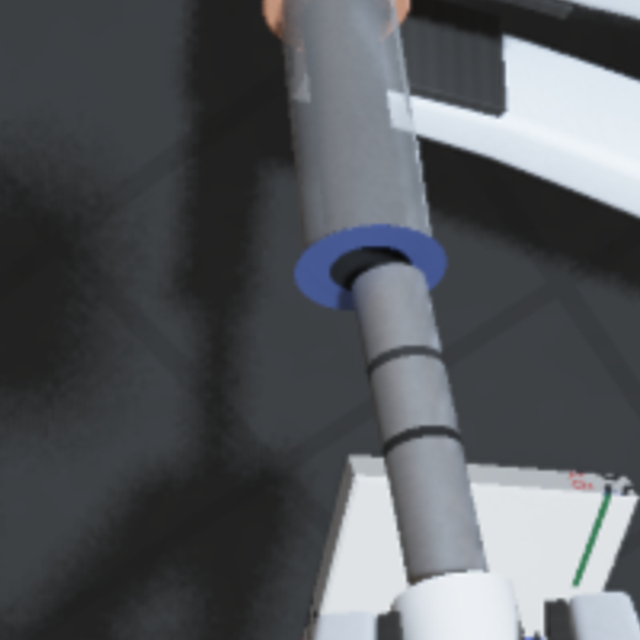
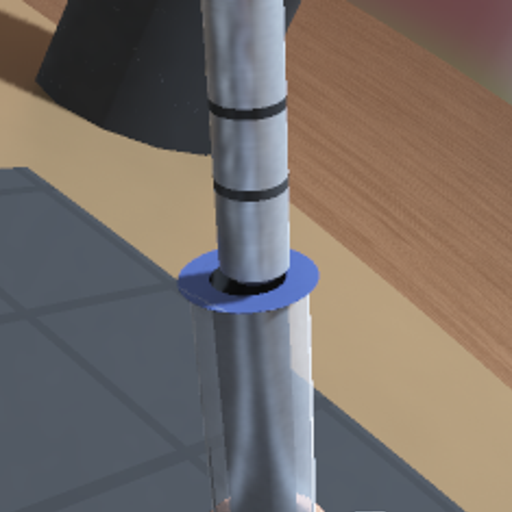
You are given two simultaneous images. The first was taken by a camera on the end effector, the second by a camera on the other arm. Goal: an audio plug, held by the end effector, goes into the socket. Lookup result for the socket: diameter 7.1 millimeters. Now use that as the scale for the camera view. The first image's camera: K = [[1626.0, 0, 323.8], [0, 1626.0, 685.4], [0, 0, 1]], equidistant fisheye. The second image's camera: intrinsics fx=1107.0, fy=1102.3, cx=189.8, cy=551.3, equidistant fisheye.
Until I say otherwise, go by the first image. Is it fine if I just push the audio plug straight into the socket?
No. Swing the audio plug's tail end 3.7 degrees to the left, pivoting on its leading end. Shift the audio plug 1.3 mm to the left. Then guide it straight in.
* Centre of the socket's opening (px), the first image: (370, 269)
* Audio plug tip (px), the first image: (386, 277)
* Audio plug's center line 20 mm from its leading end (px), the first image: (429, 483)
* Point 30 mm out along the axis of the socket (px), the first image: (409, 591)
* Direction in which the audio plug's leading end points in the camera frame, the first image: [-0.15, -0.93, 0.34]
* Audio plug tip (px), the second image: (254, 272)
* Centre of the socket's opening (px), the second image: (248, 277)
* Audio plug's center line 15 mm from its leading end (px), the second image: (248, 121)
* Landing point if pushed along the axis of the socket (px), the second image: (255, 282)
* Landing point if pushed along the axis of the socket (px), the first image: (385, 266)

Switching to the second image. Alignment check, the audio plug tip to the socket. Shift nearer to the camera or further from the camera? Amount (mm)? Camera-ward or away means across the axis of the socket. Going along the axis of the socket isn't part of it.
1.1 mm further
